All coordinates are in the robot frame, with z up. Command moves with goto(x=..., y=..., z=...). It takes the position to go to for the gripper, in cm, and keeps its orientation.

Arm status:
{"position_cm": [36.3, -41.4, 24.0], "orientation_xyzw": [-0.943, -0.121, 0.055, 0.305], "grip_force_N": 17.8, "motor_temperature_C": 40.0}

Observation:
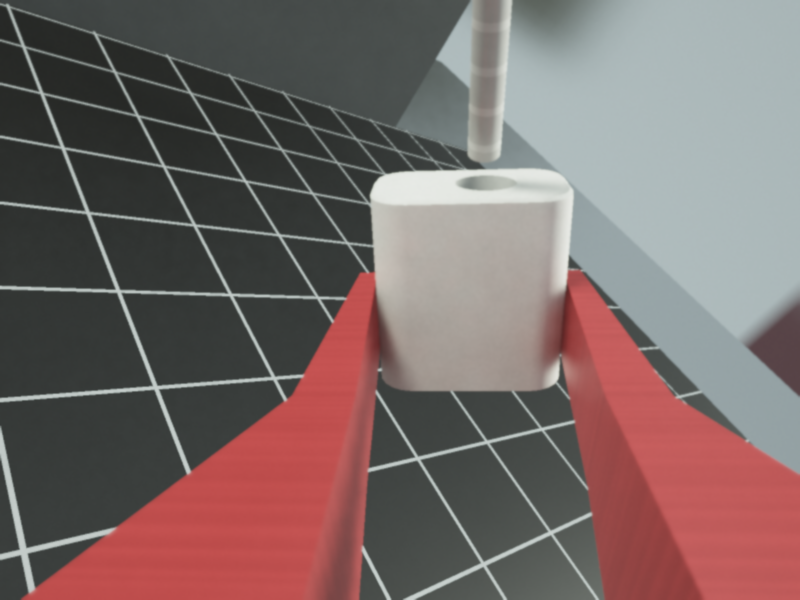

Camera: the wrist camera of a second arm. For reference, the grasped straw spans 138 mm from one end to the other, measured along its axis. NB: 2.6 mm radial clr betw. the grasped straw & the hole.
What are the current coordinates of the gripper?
[36.3, -41.4, 24.0]
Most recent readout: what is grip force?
17.8 N
